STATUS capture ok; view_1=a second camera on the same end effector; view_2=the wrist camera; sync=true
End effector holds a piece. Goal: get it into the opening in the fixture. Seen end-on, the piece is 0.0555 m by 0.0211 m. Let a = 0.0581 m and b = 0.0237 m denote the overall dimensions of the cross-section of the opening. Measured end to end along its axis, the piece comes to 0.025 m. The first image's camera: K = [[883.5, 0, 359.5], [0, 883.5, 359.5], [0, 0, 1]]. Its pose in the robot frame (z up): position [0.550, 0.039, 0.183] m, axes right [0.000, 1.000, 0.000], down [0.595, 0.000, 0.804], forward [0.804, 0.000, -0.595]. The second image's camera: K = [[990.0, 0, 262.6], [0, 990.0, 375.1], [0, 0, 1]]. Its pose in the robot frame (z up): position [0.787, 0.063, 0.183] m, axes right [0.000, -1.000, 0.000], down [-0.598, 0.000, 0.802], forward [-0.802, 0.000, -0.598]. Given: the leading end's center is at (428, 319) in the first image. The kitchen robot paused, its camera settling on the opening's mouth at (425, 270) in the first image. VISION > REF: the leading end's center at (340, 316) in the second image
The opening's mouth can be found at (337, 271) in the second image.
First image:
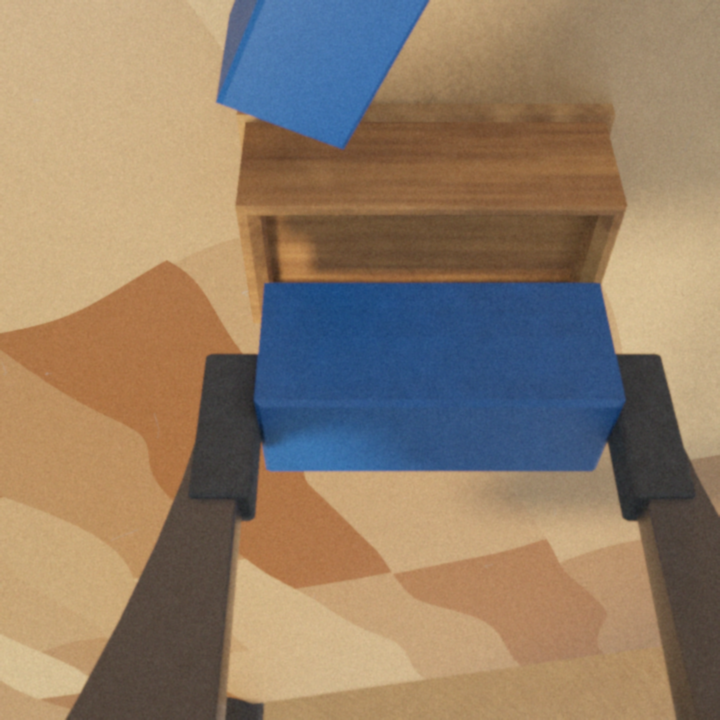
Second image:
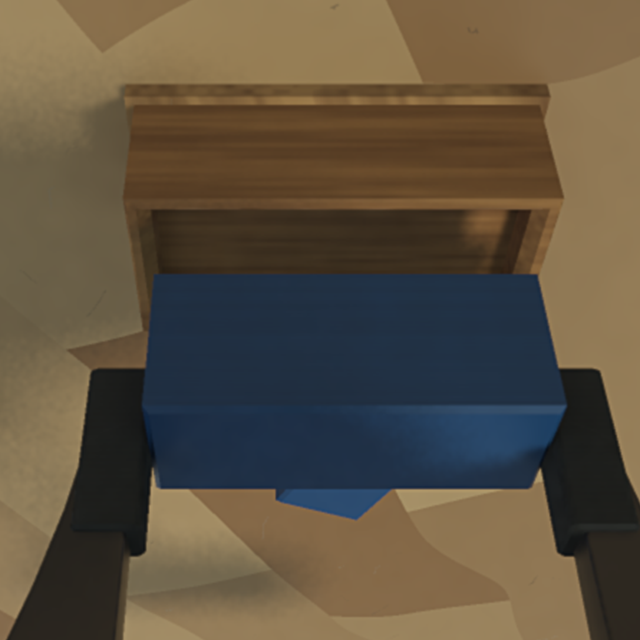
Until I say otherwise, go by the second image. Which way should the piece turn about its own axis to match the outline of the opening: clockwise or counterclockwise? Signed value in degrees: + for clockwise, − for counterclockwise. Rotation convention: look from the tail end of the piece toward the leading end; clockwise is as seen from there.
0
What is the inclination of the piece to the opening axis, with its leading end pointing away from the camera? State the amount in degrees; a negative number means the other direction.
0
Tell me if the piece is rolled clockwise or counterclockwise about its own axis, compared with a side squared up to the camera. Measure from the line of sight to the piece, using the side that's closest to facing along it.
Clockwise
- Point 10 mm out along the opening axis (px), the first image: (428, 313)
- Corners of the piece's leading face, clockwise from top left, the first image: (269, 282), (593, 282), (571, 352), (278, 352)
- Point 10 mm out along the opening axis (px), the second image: (340, 319)
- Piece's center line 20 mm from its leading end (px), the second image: (347, 425)
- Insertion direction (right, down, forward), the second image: [0.00, -0.80, 0.60]
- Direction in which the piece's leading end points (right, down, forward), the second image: [0.00, -0.80, 0.60]
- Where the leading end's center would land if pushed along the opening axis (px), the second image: (337, 266)
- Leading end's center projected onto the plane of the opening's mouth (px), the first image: (425, 275)
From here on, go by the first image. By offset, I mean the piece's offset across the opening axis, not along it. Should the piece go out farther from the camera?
No
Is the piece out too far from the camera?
Yes
